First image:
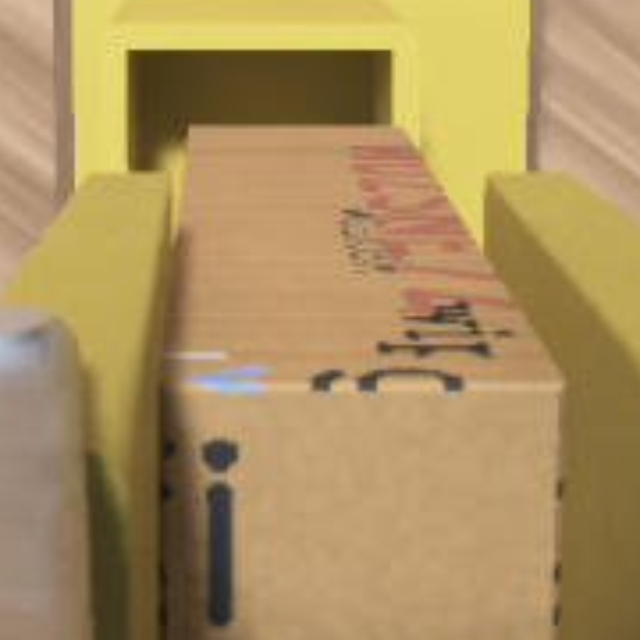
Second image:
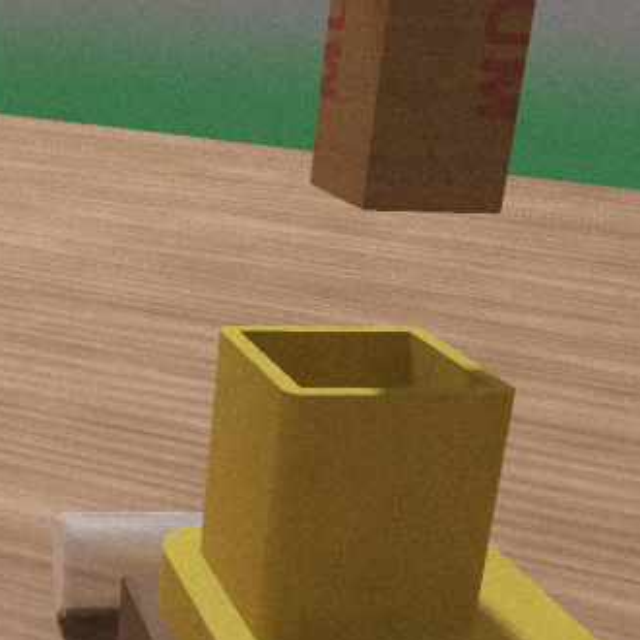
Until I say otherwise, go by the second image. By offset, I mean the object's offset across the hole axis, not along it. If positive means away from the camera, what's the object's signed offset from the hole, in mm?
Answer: +0.7 mm
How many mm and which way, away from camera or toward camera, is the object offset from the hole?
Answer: 0.7 mm away from the camera.
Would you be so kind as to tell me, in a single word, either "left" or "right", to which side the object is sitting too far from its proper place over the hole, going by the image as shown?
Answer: right
